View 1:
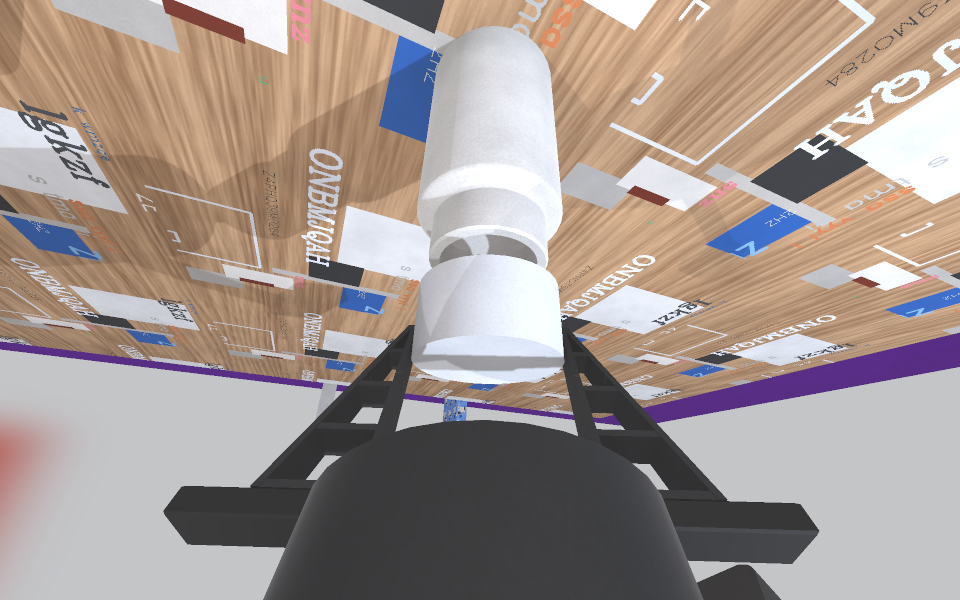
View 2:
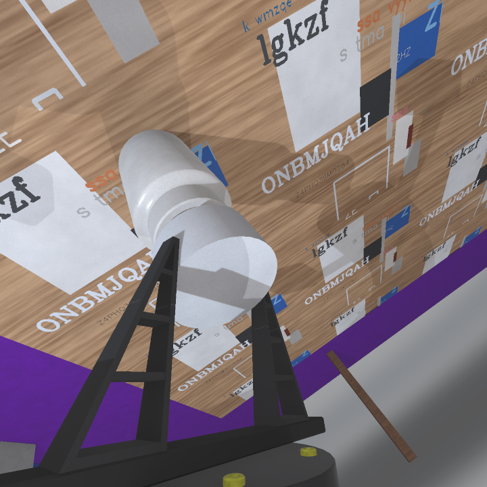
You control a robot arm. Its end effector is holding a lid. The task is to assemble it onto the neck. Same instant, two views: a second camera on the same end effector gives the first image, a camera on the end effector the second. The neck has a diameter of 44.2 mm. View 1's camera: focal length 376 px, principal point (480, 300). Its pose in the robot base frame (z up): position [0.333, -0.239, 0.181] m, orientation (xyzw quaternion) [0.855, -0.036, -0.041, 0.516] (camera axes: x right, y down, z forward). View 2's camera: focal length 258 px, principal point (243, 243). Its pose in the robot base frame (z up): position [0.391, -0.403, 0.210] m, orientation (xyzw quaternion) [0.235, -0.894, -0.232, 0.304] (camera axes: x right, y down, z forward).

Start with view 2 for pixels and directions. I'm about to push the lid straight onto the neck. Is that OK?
Yes. It's lined up and straight, so push it straight on.

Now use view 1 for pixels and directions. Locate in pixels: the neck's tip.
(488, 264)

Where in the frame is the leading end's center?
(488, 293)

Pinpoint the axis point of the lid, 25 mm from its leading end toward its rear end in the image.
(487, 360)

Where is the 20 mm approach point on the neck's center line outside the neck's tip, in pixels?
(486, 313)

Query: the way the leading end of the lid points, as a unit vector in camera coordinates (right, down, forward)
[0.03, -0.89, 0.46]

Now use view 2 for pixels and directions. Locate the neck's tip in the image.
(198, 237)

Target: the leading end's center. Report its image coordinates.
(205, 250)

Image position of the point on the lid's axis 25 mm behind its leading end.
(224, 284)

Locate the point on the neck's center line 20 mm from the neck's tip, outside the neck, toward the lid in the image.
(211, 261)

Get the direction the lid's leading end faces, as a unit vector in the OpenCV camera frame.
[-0.43, -0.55, 0.71]

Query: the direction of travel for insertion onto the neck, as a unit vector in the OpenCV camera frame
[-0.43, -0.56, 0.71]

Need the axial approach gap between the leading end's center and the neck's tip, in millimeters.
11.8 mm

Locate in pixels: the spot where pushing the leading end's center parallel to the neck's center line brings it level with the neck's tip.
(197, 236)

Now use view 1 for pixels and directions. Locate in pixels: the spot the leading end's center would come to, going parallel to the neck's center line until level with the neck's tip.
(489, 265)
